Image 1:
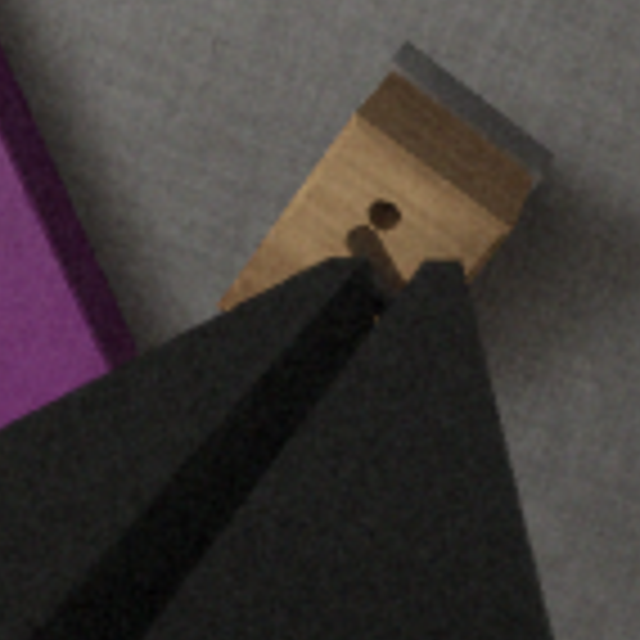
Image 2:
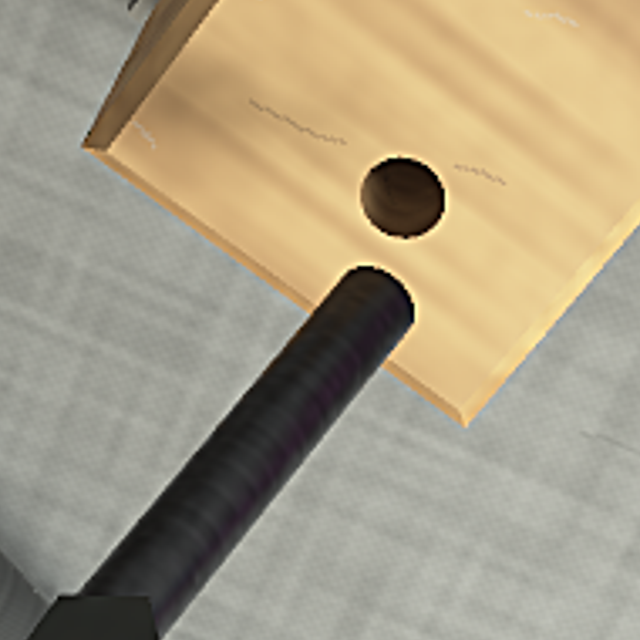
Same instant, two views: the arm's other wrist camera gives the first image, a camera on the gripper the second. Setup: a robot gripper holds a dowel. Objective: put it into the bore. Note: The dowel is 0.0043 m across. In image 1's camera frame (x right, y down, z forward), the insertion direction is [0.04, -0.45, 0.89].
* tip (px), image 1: (362,241)
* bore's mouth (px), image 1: (383,215)
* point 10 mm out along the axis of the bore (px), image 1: (366,241)
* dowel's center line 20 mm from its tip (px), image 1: (378,272)
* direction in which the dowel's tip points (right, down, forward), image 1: [-0.30, -0.27, 0.92]
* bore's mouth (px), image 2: (402,198)
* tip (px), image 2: (376,302)
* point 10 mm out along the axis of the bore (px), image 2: (382,269)
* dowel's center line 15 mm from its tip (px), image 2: (242,466)
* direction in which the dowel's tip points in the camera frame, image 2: [0.38, -0.65, 0.66]
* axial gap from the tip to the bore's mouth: 12.2 mm
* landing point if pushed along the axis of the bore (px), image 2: (401,213)
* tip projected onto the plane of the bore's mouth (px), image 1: (384,209)
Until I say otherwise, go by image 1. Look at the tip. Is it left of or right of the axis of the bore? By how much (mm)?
0.1 mm right
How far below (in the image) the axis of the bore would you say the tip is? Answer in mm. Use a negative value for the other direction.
-0.9
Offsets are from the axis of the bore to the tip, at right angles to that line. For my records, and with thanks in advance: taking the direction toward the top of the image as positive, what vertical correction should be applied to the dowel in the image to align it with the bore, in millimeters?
-0.9 mm
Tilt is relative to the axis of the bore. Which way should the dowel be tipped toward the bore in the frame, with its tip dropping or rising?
rising
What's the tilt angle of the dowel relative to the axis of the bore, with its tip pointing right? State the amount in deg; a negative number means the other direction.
-20
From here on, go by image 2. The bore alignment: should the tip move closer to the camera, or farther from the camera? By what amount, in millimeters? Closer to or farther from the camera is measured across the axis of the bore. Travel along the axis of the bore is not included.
0.9 mm closer
